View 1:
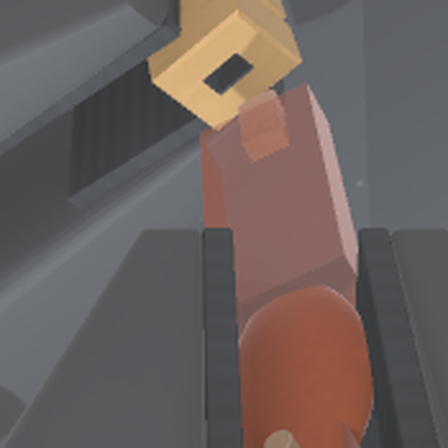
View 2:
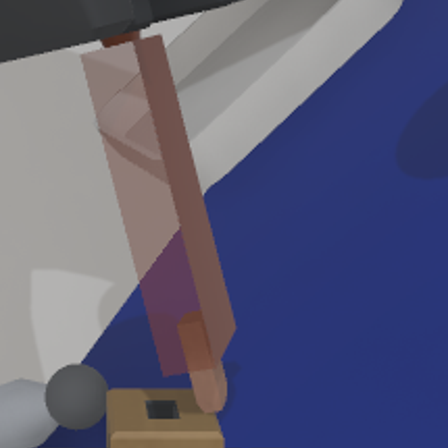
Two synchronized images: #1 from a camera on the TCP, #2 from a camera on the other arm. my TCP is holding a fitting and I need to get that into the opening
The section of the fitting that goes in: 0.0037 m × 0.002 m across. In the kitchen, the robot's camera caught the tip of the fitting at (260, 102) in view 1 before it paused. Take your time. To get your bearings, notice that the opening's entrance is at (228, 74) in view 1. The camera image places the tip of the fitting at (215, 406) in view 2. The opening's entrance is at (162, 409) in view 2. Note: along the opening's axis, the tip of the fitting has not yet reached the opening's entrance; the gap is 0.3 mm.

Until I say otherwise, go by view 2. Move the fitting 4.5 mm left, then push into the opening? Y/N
No. Tilt the fitting's back end 15° right, pivoting on its tip. Twist it 17° counterclockwise, as seen from its back end. Then make that move, and guide it straight in.

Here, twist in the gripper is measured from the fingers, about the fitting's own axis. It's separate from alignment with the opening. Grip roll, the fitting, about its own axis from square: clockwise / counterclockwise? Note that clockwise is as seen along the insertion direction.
counterclockwise
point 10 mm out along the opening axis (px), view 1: (249, 148)
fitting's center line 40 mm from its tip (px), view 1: (301, 388)
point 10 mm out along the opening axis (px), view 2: (163, 293)
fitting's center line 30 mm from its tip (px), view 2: (127, 62)
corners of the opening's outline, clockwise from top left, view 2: (146, 401), (173, 401), (177, 418), (149, 418)
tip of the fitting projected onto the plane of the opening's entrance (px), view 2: (215, 409)
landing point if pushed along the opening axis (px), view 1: (259, 100)
